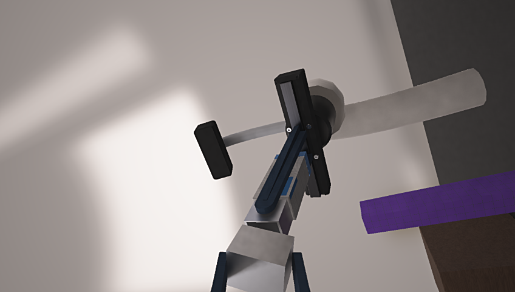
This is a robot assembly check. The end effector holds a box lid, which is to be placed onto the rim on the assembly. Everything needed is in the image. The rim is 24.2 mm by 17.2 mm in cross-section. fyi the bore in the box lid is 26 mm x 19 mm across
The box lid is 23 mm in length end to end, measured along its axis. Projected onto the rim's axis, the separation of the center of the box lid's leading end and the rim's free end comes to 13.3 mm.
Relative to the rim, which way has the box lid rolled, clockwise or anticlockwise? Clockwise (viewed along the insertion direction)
Clockwise
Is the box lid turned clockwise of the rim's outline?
Yes.
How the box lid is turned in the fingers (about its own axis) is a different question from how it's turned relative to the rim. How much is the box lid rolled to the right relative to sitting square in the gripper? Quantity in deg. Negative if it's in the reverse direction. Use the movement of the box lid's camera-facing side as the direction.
1
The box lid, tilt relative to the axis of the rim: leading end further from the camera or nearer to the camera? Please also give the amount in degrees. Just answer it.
9° further
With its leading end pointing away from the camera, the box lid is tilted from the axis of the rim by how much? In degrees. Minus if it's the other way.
9
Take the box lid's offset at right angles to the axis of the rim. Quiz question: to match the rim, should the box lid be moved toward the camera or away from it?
Away from it
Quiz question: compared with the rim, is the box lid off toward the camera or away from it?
Toward it
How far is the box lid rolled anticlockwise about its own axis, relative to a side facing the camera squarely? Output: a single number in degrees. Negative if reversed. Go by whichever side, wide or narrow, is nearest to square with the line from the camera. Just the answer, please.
16
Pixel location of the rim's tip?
[264, 231]
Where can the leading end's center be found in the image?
[267, 246]
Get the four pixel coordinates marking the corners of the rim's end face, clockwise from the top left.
[243, 220], [278, 221], [285, 242], [251, 240]
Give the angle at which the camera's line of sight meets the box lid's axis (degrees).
44
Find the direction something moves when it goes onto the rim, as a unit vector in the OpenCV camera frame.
[0.34, -0.47, 0.81]
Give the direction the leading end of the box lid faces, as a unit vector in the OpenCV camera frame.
[0.33, -0.34, 0.88]
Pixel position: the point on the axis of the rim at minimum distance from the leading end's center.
[257, 247]
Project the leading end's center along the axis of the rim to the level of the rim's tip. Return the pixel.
[273, 230]
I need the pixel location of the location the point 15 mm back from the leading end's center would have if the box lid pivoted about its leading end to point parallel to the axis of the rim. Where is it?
[258, 268]
